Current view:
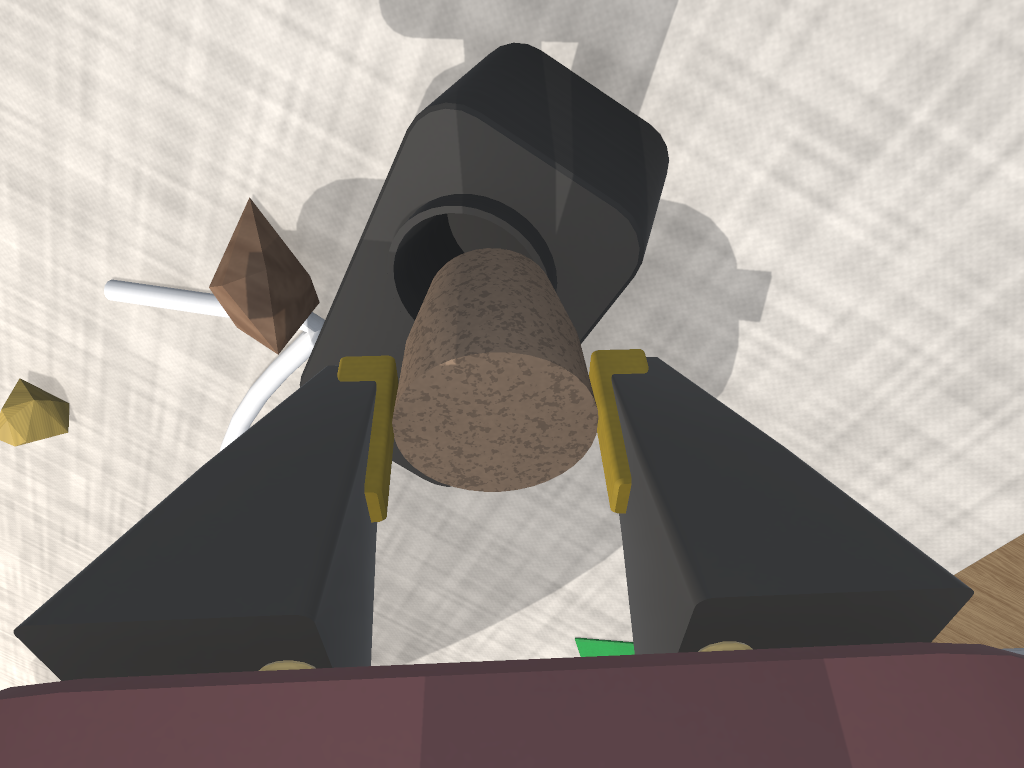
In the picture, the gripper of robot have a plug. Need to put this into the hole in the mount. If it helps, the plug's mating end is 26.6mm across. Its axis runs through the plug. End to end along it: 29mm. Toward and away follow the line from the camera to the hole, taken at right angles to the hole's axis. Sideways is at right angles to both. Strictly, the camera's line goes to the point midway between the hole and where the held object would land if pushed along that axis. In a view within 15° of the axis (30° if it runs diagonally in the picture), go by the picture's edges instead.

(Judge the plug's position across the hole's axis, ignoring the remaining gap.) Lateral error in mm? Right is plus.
4.7 mm
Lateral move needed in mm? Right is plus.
-4.7 mm
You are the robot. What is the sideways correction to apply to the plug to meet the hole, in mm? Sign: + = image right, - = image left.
-4.7 mm
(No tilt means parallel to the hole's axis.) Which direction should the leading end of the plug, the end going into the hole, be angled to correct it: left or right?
right
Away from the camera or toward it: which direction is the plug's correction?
Away from the camera.
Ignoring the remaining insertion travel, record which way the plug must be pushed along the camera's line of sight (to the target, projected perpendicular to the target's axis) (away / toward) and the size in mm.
Away, 4.8 mm
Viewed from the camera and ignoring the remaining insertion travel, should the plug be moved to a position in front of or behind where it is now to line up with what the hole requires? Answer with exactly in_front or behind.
behind
